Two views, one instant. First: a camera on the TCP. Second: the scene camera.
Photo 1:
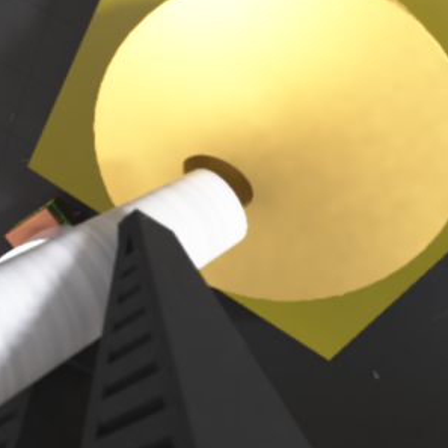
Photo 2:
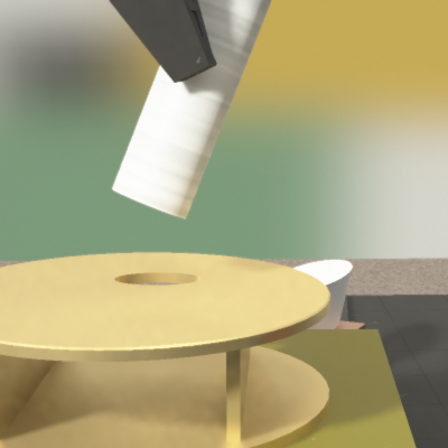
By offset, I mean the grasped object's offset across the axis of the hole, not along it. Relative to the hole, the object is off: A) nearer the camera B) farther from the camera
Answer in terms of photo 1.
A
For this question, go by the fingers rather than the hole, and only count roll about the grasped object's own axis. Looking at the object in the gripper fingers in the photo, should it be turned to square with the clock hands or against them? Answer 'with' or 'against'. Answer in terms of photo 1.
against
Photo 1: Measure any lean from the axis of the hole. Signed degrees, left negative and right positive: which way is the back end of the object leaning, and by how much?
-22.7°
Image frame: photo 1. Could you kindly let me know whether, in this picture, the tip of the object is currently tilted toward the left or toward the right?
The tip is tilted toward the right.
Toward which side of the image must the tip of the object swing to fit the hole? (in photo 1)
Left
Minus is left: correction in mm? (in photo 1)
-2 mm
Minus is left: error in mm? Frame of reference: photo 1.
2 mm
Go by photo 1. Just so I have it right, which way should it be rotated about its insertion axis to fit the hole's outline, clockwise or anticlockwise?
Anticlockwise
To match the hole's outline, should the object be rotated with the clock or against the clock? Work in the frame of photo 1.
against
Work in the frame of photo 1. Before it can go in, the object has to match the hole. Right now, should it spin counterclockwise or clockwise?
counterclockwise
